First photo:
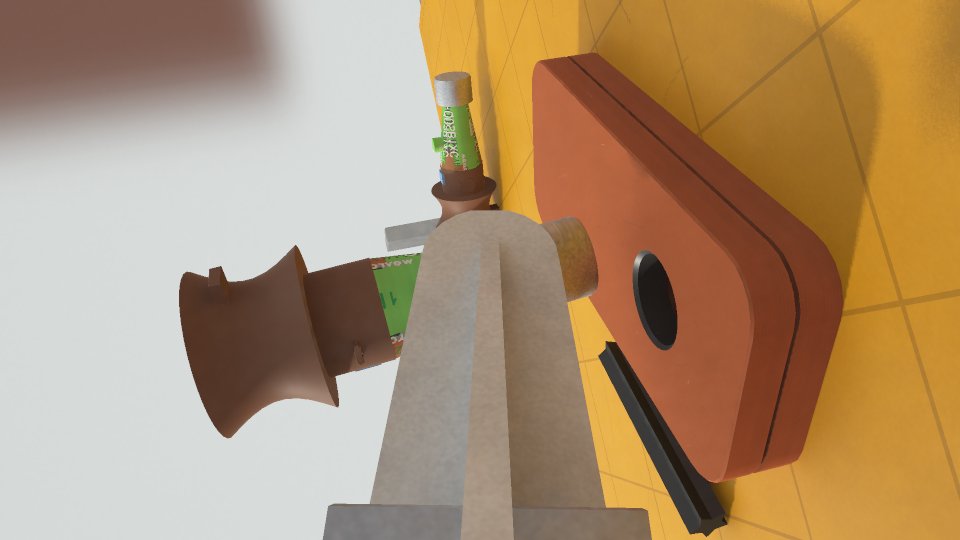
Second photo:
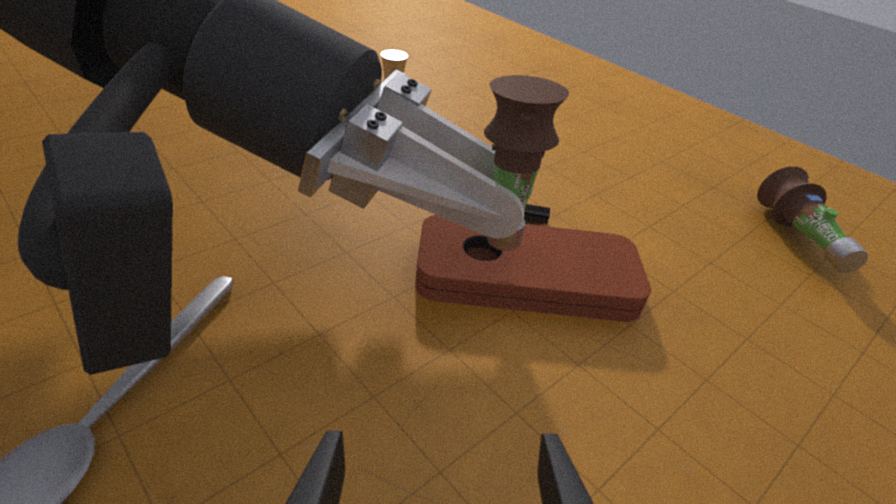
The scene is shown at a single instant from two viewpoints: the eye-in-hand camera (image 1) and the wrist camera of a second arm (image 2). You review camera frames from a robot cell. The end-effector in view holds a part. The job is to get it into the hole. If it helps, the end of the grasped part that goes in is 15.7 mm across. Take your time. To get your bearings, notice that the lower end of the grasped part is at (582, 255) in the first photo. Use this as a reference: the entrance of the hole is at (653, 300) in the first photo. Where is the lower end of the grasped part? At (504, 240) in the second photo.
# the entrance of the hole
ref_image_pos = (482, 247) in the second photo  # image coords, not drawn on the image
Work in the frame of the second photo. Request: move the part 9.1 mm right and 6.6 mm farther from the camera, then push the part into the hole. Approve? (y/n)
No. That move goes the wrong way. Tilt the part's rear end 2° right and 3° closer to the camera, pivoting on its tip. Move the part 9.1 mm left and 6.6 mm farther from the camera. Then slide it straight in.
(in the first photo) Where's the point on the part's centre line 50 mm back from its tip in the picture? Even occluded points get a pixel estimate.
(323, 324)
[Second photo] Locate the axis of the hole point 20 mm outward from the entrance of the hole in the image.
(489, 213)
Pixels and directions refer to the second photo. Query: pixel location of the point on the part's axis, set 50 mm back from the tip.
(521, 138)
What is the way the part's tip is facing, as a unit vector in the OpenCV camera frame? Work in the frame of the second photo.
[-0.07, 0.81, 0.59]
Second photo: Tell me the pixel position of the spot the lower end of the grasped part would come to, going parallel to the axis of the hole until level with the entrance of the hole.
(500, 260)
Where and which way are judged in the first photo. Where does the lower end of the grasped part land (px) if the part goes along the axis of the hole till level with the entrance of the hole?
(638, 244)
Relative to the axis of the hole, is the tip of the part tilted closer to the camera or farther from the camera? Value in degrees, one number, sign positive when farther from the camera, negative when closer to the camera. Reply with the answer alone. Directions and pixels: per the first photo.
-1
